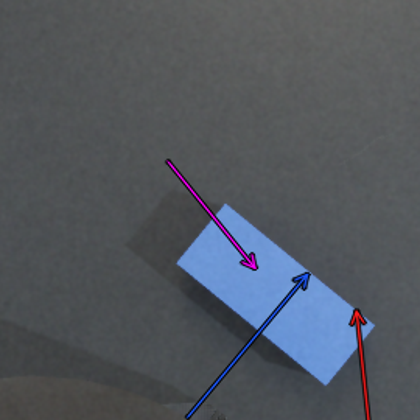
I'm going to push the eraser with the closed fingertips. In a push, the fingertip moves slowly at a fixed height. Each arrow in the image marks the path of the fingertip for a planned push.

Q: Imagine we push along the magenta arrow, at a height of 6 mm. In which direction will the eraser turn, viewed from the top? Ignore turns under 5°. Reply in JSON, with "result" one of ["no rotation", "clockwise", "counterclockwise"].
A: {"result": "no rotation"}
